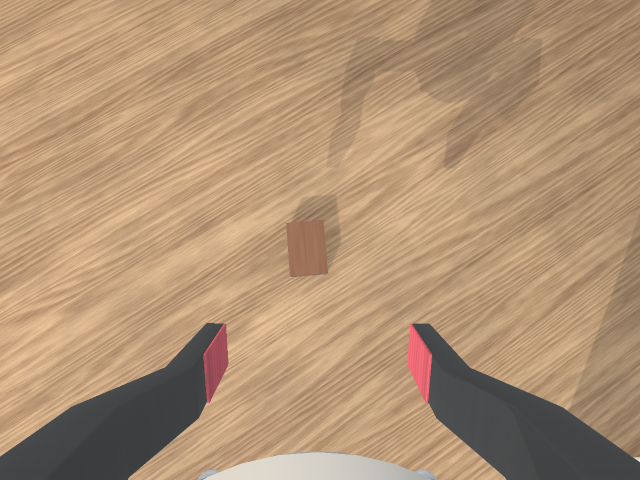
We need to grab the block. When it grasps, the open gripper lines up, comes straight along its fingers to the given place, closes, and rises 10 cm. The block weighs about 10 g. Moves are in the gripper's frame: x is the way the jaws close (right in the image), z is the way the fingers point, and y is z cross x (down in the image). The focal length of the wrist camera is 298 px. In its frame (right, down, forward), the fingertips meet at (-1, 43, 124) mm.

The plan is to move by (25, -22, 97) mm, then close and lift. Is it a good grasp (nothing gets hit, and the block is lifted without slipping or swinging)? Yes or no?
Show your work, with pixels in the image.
Open fingertips: (300, 243) and (405, 244)
Their height above the table: 8 mm
Way in: a finger hits the block at (288, 260).
Answer: No

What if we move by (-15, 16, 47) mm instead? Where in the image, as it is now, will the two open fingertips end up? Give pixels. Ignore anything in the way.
(227, 325) and (357, 325)

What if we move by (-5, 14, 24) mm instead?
(232, 344) and (382, 344)

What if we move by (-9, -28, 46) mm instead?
(234, 251) and (370, 251)

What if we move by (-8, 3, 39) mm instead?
(234, 310) and (372, 310)

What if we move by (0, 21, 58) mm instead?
(257, 324) and (378, 324)

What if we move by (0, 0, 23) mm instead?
(241, 318) and (394, 319)

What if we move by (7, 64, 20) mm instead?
(258, 435) and (402, 435)

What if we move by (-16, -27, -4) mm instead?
(179, 284) and (374, 284)
